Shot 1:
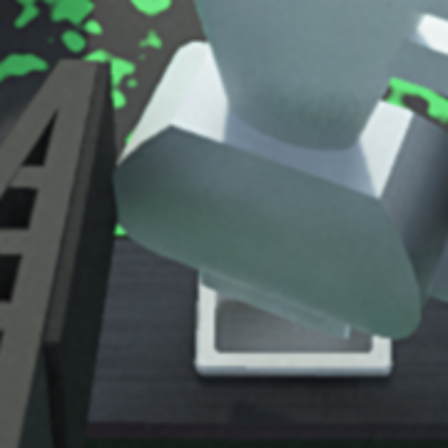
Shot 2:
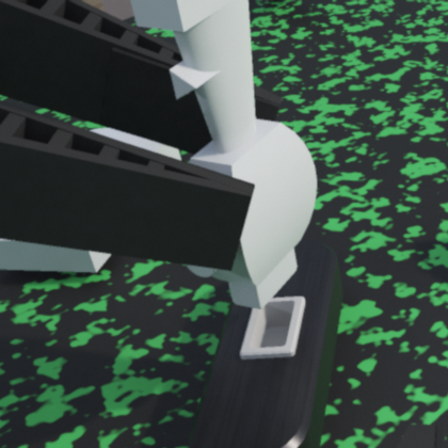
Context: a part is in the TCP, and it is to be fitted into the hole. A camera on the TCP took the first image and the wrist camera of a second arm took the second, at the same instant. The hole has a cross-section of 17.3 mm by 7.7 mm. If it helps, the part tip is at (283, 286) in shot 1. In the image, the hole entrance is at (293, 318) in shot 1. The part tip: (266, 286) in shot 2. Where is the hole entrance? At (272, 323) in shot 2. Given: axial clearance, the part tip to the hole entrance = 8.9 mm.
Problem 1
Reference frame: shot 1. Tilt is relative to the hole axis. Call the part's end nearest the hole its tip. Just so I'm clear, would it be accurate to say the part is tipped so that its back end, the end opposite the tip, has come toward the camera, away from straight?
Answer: No
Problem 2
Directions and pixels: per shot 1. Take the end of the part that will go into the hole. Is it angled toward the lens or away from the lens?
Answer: Toward the lens
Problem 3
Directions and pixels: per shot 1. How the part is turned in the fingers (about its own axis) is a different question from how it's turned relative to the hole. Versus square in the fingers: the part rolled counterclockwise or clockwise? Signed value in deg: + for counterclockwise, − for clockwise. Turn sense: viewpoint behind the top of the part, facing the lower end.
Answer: -21
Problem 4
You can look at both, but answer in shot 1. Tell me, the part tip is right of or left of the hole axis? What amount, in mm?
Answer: left, 1 mm
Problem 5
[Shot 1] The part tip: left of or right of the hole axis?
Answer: left
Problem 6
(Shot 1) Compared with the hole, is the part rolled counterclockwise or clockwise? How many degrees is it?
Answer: clockwise, 21°
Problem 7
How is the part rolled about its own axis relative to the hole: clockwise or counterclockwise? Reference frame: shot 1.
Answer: clockwise
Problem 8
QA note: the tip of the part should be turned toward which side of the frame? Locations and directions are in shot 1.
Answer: Right
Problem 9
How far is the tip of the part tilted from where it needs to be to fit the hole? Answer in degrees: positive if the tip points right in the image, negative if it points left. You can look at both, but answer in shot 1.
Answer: -2°
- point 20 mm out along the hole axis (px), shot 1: (294, 243)
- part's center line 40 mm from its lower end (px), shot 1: (294, 77)
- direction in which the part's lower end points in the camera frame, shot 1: [-0.02, 0.59, 0.81]
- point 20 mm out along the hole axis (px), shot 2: (254, 244)
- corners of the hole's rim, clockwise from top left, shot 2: (261, 302), (295, 300), (285, 346), (248, 348)
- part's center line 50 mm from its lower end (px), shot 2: (219, 56)
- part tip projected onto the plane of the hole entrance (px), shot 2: (274, 320)
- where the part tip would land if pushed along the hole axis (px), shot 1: (284, 317)
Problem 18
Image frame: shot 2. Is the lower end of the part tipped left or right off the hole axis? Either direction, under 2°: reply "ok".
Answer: ok
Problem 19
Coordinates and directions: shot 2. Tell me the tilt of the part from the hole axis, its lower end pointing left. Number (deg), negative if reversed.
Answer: 1
